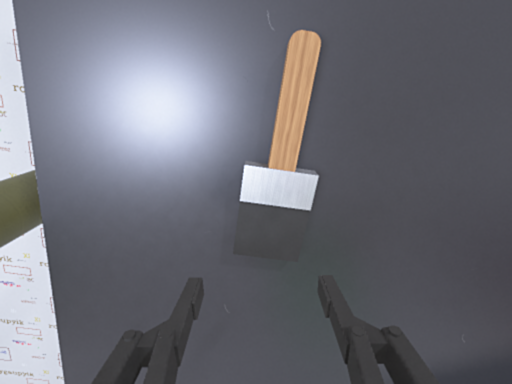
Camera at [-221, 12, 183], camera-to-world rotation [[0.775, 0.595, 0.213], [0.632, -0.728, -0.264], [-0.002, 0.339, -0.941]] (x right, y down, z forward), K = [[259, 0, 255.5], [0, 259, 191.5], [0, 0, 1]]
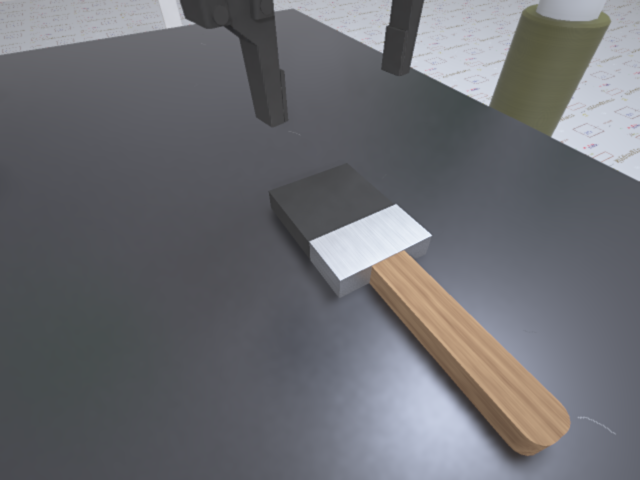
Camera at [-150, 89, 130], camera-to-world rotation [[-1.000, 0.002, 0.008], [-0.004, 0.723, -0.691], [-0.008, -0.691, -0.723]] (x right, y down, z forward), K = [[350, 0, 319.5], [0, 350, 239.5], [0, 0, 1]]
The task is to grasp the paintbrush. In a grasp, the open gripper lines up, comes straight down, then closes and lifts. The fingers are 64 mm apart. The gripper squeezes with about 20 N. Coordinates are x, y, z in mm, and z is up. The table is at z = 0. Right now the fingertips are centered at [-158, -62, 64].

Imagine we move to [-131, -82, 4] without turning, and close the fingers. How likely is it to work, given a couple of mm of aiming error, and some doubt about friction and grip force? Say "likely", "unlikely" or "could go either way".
unlikely

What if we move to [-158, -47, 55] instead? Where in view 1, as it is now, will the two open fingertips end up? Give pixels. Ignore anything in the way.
[221, 257] and [332, 255]

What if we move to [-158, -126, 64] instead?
[144, 350] and [246, 348]

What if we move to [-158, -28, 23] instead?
[244, 212] and [339, 210]

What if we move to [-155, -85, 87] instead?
[172, 347] and [299, 345]
